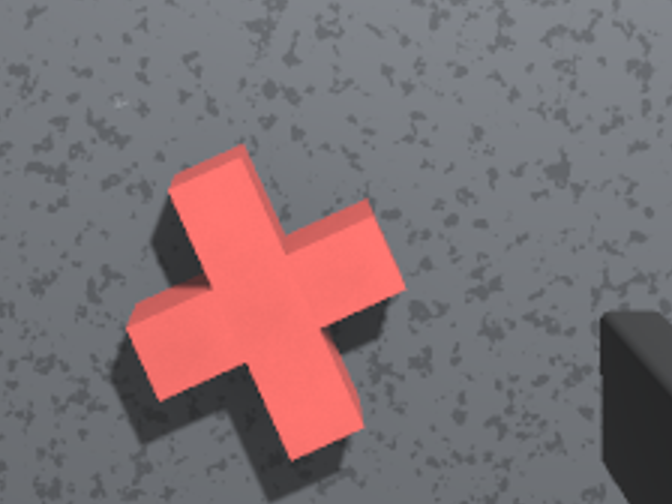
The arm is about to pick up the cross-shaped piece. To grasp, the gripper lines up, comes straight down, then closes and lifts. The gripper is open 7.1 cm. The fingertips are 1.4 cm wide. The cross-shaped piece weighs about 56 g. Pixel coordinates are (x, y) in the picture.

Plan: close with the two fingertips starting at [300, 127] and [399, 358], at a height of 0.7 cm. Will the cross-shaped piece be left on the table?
No
